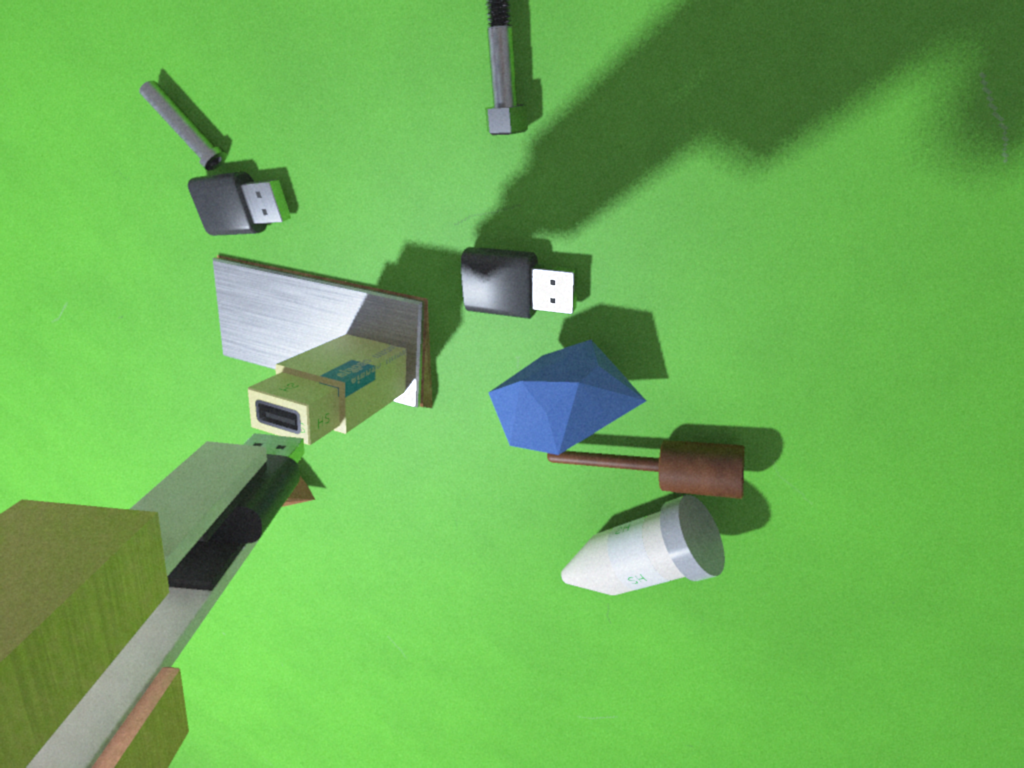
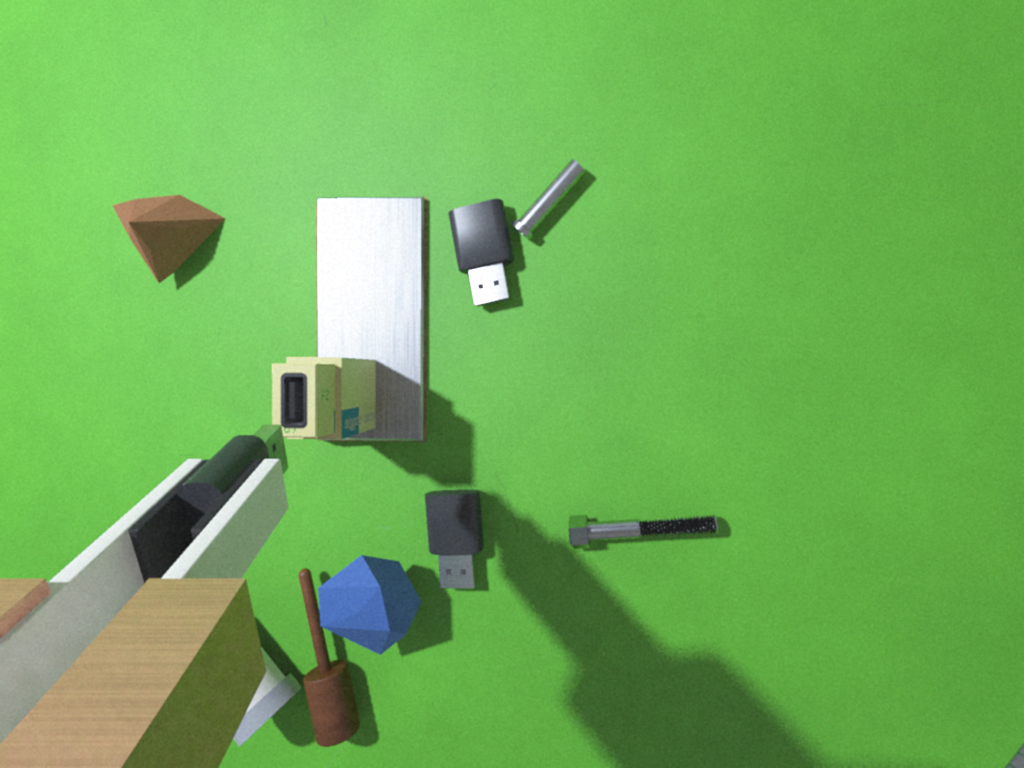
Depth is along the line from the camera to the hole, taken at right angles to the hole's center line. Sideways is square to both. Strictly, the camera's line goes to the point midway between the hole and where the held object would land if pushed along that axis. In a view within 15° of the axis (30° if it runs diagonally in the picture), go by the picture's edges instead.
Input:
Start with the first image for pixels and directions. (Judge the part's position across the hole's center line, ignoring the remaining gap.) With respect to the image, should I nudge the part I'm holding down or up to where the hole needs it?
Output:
up
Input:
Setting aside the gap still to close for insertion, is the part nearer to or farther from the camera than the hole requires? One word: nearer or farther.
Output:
nearer
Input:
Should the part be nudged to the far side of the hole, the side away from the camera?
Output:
Yes
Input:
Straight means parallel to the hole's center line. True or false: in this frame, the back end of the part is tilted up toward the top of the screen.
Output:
False
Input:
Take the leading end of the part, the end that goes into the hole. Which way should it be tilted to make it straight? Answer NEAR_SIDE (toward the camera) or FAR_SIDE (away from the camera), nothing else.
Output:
NEAR_SIDE
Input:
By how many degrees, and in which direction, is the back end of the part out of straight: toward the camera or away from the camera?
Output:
17°, toward the camera
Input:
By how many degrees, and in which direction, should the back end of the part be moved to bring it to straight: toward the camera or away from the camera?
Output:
17°, away from the camera
